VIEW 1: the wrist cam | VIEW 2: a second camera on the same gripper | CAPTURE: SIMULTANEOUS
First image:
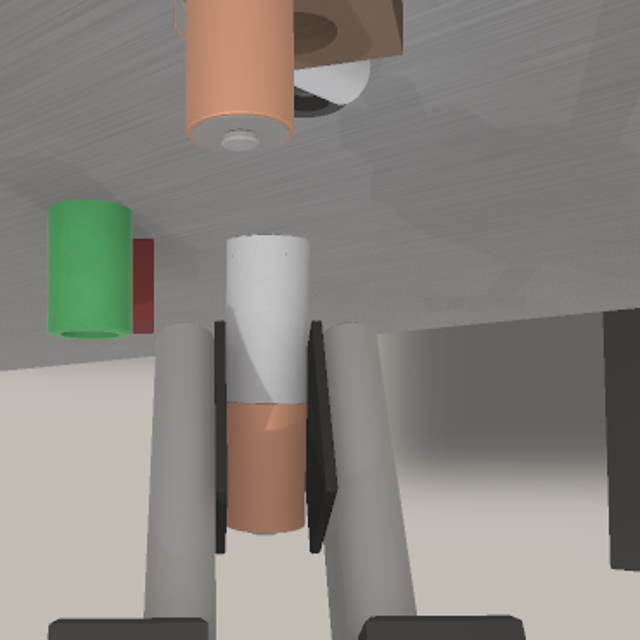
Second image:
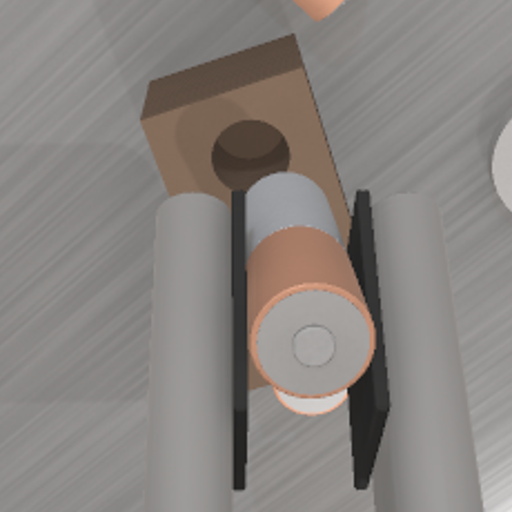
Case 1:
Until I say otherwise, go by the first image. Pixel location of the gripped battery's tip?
[268, 239]

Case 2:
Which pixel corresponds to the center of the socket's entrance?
[294, 34]

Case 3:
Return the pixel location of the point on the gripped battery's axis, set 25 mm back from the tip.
[266, 383]

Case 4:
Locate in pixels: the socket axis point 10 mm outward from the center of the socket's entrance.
[294, 91]

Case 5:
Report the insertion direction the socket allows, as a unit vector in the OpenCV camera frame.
[0.00, -1.00, 0.06]

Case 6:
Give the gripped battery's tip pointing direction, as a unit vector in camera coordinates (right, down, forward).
[0.01, -1.00, -0.04]

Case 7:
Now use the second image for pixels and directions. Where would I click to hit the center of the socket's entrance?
[250, 157]

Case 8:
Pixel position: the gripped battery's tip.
[284, 215]

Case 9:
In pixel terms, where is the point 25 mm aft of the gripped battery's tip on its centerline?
[296, 269]

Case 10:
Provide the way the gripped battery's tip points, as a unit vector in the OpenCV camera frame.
[-0.03, -0.35, 0.94]

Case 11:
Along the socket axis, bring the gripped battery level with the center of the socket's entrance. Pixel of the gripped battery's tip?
[275, 144]

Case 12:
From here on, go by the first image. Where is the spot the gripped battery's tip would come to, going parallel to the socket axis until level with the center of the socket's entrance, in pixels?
[266, 41]

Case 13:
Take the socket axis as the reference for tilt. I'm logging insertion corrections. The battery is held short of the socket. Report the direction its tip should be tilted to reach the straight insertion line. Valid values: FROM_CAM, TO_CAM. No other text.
FROM_CAM

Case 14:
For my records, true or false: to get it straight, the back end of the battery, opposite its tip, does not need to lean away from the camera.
True

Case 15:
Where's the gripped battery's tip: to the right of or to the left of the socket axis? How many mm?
4.8 mm left

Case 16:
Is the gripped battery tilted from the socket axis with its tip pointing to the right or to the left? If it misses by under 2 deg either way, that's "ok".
ok

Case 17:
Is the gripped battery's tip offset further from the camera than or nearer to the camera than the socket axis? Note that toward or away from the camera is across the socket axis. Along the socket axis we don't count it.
further

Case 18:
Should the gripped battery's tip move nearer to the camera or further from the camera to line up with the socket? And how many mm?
2.2 mm nearer

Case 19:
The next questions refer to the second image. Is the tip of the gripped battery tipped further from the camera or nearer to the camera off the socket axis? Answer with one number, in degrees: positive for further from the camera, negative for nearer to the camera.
+6

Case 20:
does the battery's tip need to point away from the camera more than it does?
no
